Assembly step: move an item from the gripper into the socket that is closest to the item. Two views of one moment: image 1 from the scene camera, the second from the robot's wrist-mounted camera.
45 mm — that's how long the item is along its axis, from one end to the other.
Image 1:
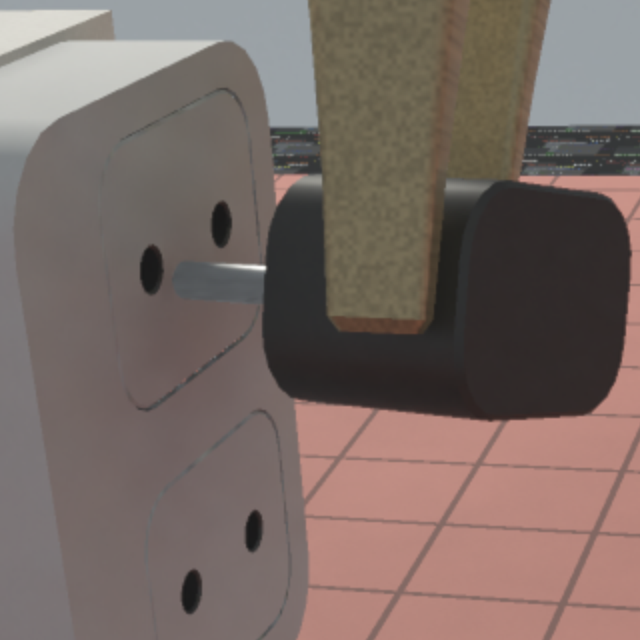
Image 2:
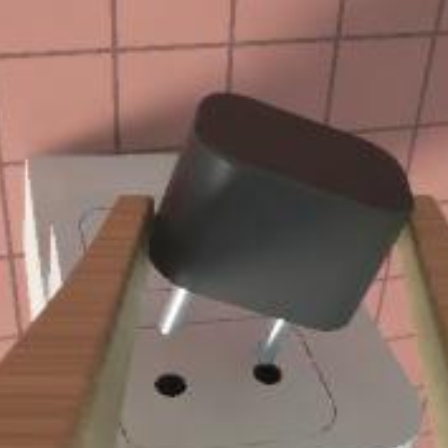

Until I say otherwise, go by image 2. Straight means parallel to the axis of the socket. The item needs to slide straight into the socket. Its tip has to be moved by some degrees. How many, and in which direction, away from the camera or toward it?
2 degrees, away from the camera.
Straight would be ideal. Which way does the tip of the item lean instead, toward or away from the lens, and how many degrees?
Toward the lens, 2°
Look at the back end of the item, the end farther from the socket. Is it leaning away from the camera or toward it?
Away
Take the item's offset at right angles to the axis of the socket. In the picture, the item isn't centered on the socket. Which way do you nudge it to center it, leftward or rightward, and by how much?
Rightward, 2 mm
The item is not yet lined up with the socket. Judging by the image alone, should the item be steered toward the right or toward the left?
Toward the right
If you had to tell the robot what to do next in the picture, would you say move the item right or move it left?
I'd say move it right.
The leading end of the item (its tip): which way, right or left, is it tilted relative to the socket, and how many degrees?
Left, 12°
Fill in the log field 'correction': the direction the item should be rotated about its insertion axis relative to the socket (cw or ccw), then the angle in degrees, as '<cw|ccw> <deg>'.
ccw 18
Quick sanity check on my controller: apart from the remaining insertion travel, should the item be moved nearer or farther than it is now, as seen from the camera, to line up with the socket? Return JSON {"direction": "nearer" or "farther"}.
{"direction": "nearer"}
